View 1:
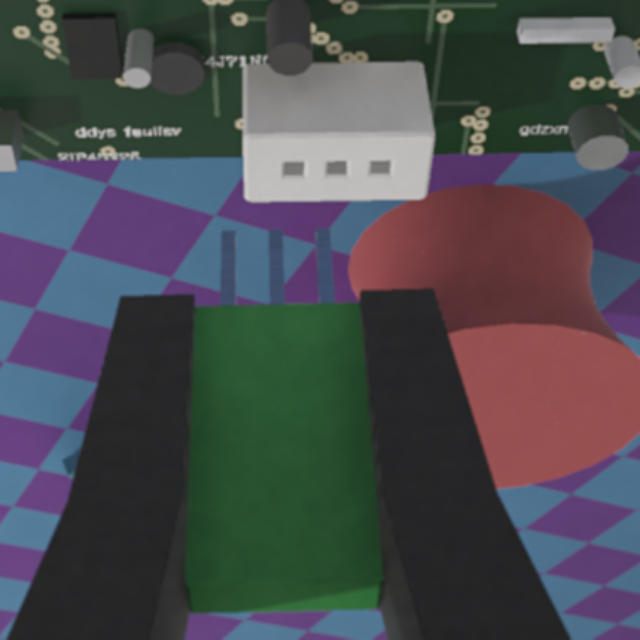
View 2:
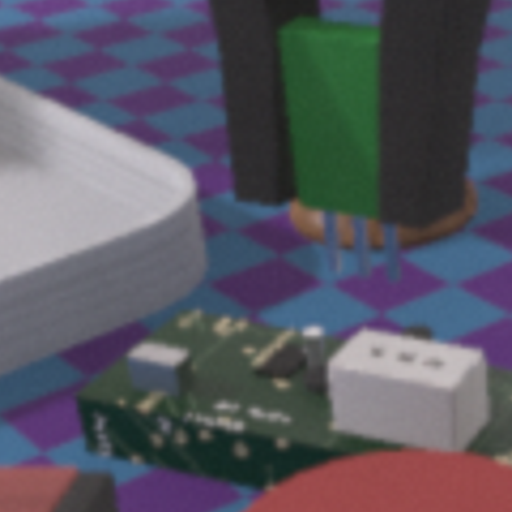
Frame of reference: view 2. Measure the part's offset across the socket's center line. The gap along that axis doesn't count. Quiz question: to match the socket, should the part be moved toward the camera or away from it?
Toward it
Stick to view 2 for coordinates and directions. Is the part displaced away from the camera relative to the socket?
Yes
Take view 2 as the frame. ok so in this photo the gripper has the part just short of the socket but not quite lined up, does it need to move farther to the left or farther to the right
farther to the right
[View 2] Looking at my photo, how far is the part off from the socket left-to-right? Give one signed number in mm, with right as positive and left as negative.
-5 mm
